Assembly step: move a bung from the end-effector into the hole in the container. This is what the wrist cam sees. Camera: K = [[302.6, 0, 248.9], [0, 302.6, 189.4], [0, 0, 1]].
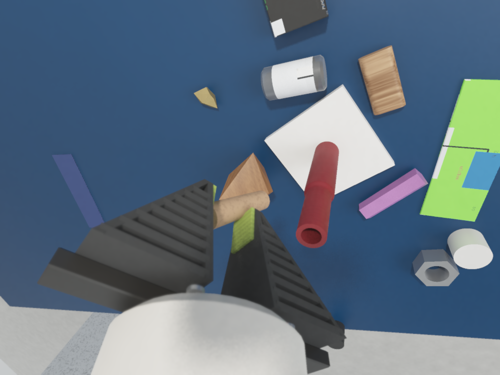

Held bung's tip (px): x=261, y=199
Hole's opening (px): x=311, y=236
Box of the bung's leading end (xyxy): [254, 190, 269, 209]
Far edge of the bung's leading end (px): x=258, y=207
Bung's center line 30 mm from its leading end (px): x=224, y=211
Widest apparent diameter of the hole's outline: 21 px
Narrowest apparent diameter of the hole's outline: 16 px
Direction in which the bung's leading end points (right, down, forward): [0.62, -0.16, 0.77]
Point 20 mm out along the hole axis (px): x=306, y=260
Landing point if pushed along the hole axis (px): x=263, y=196
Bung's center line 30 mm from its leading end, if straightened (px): x=245, y=234
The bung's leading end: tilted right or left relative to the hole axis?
Right
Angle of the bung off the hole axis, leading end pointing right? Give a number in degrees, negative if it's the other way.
+25.1
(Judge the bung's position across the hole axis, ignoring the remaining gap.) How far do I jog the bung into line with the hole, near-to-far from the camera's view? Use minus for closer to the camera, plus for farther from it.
+16.8 mm
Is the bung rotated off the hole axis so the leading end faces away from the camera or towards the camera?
Away
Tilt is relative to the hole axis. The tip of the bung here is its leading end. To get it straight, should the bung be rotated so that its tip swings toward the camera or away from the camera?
Toward the camera
